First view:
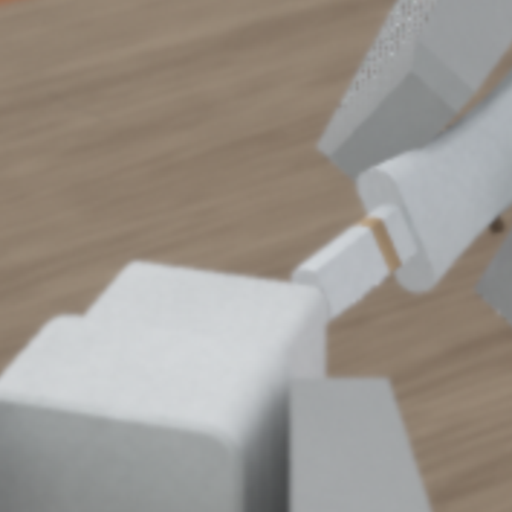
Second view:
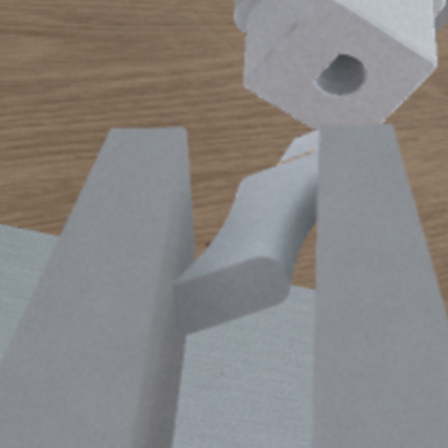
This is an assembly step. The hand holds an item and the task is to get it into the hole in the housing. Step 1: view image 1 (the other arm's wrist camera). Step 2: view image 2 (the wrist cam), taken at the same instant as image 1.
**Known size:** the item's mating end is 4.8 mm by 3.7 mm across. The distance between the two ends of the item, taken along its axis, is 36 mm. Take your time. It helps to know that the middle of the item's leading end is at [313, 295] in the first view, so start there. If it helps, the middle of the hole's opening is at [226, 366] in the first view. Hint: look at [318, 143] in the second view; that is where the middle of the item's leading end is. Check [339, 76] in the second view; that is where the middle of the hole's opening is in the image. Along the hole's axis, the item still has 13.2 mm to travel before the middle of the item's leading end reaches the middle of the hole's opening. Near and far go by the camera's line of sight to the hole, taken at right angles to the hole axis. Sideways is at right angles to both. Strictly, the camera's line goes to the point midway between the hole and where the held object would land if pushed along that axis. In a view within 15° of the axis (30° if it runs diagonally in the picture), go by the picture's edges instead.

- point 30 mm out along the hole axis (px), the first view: [341, 205]
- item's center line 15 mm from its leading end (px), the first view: [424, 209]
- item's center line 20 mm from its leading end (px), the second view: [271, 220]
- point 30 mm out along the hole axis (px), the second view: [339, 272]
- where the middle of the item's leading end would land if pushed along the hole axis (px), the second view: [319, 63]
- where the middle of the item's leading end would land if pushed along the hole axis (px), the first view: [260, 372]
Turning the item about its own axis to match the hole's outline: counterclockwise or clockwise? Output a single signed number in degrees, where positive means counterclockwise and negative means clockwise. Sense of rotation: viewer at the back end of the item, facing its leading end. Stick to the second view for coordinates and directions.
+26
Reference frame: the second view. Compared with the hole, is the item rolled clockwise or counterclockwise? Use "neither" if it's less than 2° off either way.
clockwise
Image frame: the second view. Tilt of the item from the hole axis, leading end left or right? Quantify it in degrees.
11° right
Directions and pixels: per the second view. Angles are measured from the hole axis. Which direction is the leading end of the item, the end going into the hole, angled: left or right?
right
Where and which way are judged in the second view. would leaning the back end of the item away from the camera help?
yes
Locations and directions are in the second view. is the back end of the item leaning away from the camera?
no
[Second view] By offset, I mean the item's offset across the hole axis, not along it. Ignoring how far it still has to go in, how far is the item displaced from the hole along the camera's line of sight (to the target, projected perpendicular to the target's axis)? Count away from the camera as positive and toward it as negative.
-1.5 mm
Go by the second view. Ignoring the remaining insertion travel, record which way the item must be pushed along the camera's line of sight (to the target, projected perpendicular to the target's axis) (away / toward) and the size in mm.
Away, 1.5 mm
